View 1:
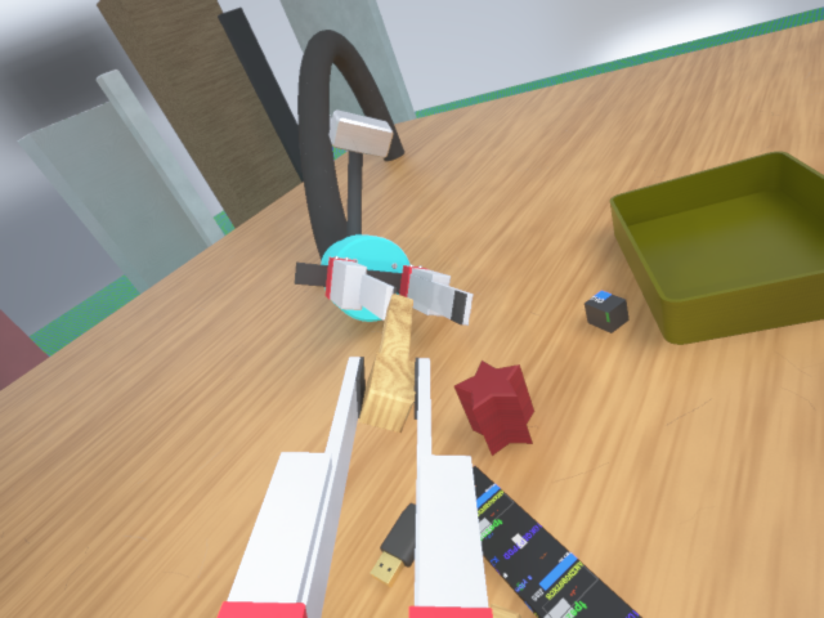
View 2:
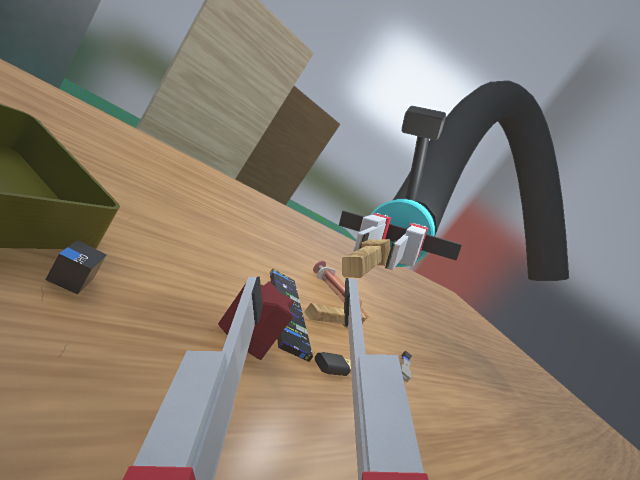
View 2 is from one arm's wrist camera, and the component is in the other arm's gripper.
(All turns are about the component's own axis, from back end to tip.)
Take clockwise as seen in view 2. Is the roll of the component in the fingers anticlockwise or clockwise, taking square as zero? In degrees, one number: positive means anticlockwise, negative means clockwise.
17

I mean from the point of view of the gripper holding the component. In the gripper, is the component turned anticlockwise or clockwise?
clockwise

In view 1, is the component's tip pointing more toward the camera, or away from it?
away

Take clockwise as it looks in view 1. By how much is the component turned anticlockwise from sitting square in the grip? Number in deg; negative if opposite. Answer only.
-17
